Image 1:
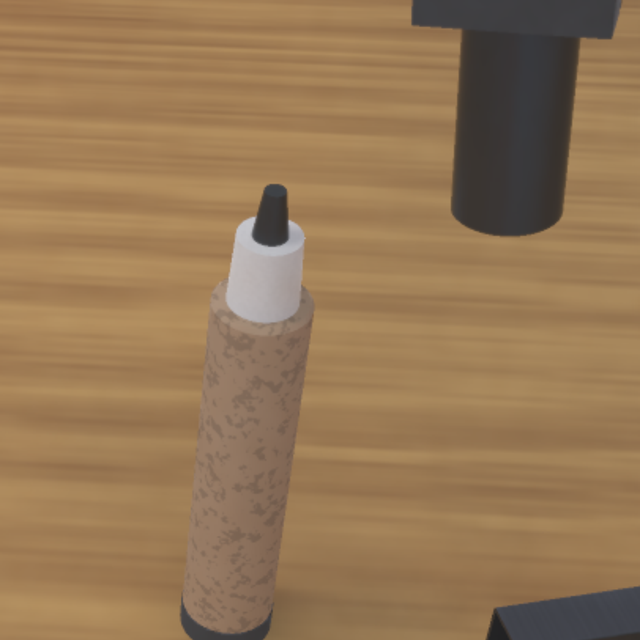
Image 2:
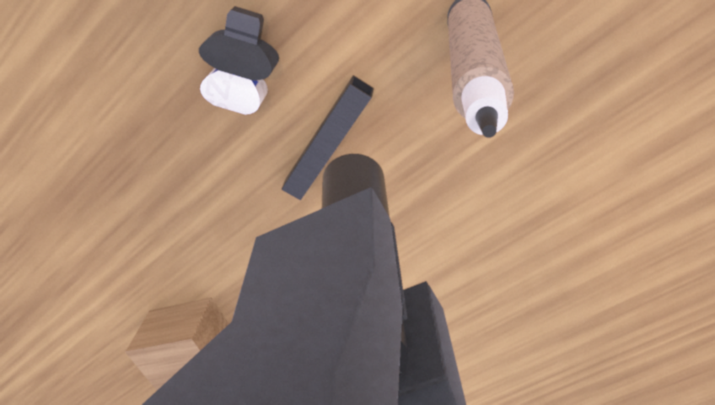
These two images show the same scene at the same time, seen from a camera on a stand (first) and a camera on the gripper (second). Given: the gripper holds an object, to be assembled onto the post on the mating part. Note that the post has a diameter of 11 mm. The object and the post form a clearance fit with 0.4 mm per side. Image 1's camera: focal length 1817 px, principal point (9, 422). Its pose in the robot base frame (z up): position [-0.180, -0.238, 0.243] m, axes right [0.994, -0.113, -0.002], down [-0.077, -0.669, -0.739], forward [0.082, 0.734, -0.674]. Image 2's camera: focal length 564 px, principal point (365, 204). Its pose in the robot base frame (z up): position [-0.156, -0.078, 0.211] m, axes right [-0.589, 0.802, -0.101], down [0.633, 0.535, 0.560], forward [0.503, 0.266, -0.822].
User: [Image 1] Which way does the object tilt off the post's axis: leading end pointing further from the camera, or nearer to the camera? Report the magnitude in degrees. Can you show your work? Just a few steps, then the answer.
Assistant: If it were straight, the object would be seen about 56° from end-on
It's seen about 61° from end-on
Its back end leans 61 - 56 = 5° further from the camera, so its leading end points nearer to the camera
So: nearer, 5°
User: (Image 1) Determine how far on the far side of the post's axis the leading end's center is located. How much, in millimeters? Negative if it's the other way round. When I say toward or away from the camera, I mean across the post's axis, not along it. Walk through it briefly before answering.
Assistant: Image 1: leading end at (506, 210), post at (275, 190)
Image 2: leading end at (353, 179), post at (489, 131)
Let g be the gap along the axis, d the offset away from image 1's camera, and s the offset to the right in image 1
s ≈ 31.3 mm
In image 1 it looks 0.3 mm out along the axis: 0.82 g + 0.57 d - 0.04 s = 0.3
In image 2 it looks 4.9 mm out along the axis: 0.46 g + 0.85 d + 0.27 s = 4.9
Solving: g = 7.7 mm, d = -8.3 mm
So: -8.3
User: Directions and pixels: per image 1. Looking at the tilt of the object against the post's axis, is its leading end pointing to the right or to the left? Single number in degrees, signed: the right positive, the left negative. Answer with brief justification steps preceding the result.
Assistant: Leading end at (506, 210)
20 mm back along its center line: (517, 72)
If it were straight, that would be at (535, 81)
The difference has a component of 18.1 px to the left
At about 8.13 px/mm, that's 18.1 / 8.13 = 2.2 mm
Its back end leans asin(2.2 / 20) = 6° that way, so its leading end points to the right
So: 6
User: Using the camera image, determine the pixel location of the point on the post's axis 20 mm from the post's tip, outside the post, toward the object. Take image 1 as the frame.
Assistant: (289, 68)
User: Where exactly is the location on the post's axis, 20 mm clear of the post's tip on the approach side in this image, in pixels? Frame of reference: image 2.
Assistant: (497, 176)
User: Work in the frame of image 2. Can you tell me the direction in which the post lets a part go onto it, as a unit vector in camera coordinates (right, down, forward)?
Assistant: [0.10, -0.56, 0.82]
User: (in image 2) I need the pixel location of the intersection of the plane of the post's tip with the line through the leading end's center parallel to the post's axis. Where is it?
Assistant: (357, 163)
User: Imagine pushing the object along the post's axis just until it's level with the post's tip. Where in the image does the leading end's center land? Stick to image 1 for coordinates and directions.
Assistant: (496, 256)
